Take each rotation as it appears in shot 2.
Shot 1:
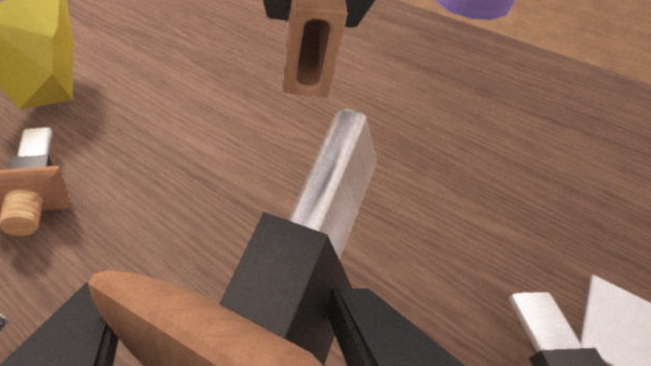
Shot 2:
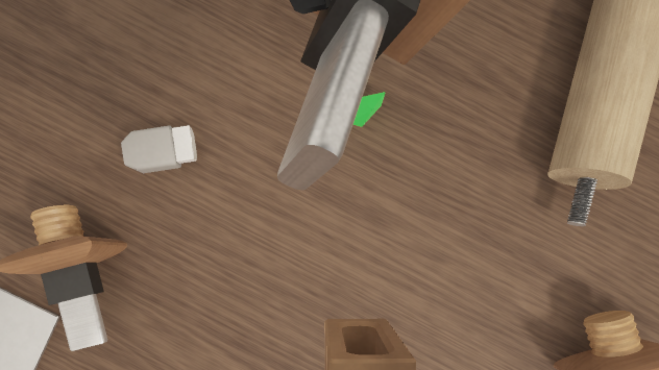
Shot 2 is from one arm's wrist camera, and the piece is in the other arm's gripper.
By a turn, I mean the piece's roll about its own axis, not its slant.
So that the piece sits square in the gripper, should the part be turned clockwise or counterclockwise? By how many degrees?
27° counterclockwise
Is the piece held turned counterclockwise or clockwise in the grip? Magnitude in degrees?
27° clockwise
